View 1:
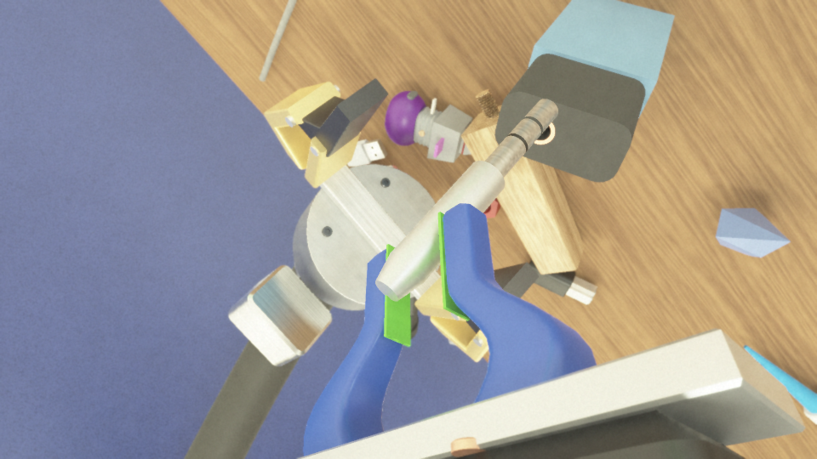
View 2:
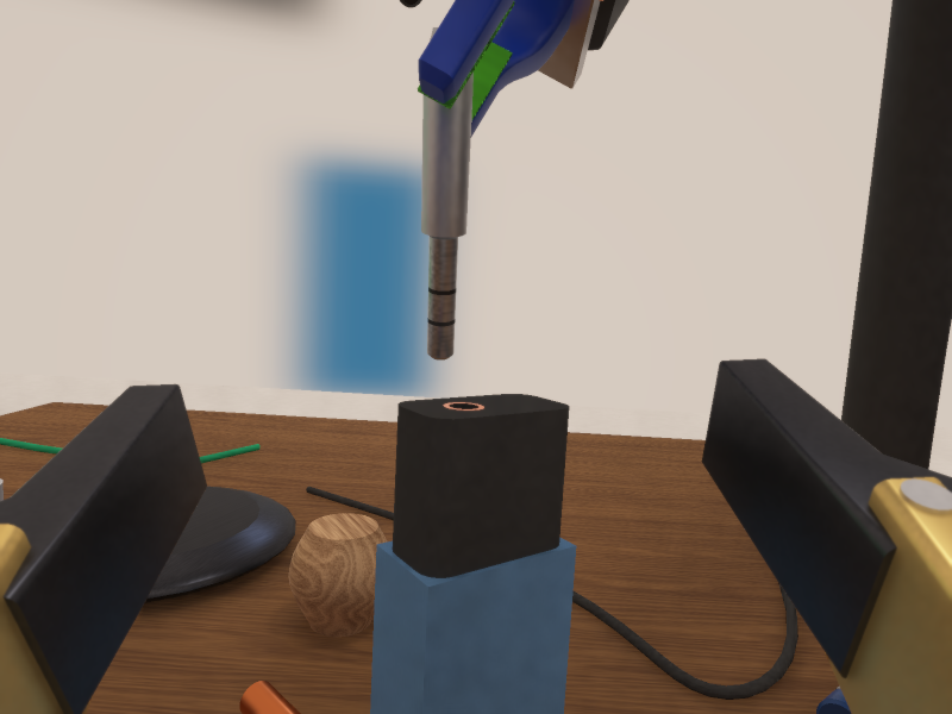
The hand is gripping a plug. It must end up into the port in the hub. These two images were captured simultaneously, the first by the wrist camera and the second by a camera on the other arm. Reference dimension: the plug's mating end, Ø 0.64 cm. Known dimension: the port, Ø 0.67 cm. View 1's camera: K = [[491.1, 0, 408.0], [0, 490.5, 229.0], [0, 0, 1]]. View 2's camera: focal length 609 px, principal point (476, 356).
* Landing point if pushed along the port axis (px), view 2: (438, 396)
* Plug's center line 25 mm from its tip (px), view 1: (498, 164)
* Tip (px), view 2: (440, 356)
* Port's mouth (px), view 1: (539, 130)

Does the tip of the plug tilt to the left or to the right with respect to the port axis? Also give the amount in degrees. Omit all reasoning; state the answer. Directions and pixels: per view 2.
0.6 deg right

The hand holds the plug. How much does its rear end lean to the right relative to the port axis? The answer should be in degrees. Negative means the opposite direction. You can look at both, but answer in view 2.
-0.6
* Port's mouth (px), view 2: (463, 406)
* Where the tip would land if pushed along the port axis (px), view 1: (557, 93)

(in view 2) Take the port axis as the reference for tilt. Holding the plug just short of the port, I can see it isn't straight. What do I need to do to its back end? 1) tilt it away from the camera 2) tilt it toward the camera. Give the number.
1

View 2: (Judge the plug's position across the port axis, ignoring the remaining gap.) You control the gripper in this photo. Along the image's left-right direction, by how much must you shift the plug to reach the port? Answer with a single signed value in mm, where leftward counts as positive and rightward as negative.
-6.0 mm

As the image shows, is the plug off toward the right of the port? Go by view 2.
No
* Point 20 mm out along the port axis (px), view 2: (468, 316)
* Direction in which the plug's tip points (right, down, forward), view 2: [-0.05, 0.90, 0.43]
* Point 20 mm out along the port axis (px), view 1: (520, 162)

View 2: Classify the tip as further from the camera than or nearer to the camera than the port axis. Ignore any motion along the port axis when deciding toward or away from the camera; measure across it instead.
Further

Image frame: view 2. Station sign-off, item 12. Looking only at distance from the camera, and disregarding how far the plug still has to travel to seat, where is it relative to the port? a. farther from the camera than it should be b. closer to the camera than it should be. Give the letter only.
a
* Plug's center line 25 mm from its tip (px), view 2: (443, 254)
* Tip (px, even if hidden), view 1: (549, 107)
